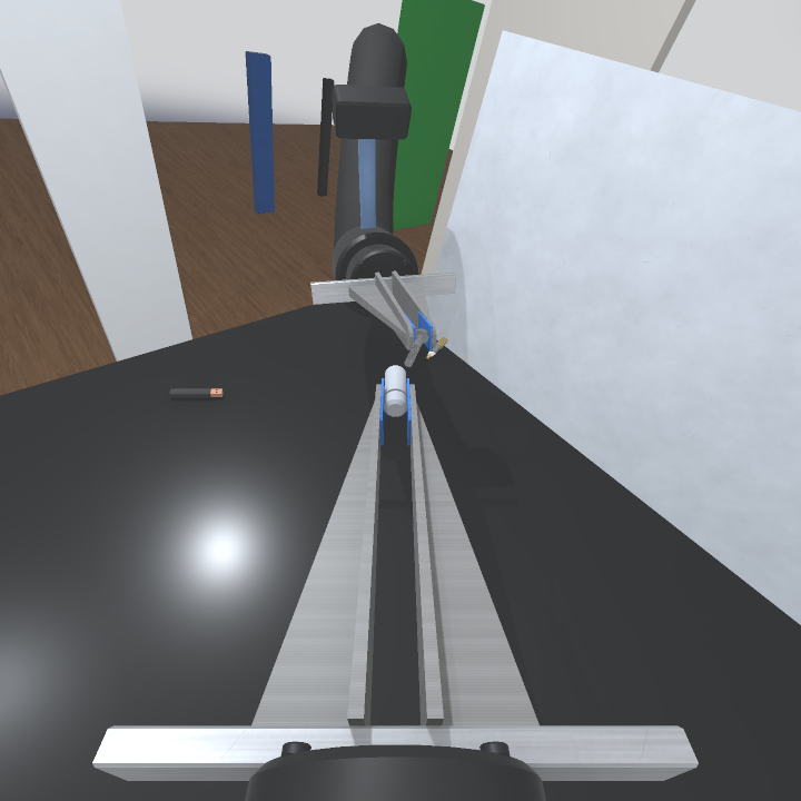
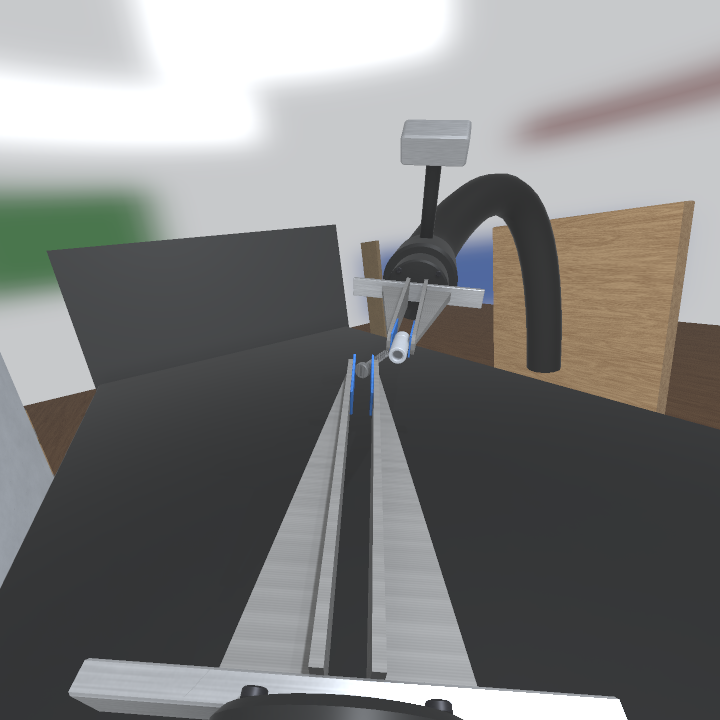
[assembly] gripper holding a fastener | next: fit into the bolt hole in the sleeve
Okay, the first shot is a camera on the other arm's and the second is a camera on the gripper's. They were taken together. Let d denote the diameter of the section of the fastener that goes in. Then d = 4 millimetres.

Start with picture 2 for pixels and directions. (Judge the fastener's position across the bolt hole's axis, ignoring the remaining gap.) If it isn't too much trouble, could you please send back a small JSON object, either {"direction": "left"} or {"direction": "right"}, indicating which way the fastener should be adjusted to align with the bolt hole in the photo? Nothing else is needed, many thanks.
{"direction": "right"}
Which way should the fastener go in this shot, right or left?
It should go right.
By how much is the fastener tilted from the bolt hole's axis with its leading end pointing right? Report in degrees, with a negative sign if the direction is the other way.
18
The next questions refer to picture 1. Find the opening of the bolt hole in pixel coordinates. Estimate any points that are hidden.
(395, 373)
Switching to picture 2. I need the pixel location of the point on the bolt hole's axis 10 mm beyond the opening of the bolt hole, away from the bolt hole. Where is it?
(394, 363)
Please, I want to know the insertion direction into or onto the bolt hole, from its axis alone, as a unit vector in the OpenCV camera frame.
[0.23, -0.41, 0.88]
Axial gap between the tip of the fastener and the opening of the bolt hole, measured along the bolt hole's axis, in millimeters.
4 mm
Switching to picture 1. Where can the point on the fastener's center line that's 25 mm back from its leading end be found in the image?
(421, 336)
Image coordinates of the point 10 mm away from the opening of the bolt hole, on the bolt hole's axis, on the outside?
(395, 361)
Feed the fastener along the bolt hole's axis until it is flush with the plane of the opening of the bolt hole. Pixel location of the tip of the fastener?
(408, 369)
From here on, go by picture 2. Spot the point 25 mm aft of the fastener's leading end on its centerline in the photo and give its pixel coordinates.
(362, 369)
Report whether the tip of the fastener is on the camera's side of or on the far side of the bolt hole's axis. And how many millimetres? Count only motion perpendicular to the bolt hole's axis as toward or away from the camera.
Camera's side, 1 mm
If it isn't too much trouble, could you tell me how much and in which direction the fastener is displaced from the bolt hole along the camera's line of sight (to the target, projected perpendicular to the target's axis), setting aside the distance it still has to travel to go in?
1 mm toward the camera
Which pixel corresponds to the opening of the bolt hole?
(397, 355)
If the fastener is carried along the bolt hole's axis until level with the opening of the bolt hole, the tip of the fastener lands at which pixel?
(386, 350)
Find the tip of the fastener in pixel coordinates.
(385, 353)
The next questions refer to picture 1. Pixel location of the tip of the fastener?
(408, 363)
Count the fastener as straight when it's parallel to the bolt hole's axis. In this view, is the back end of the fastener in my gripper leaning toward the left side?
No
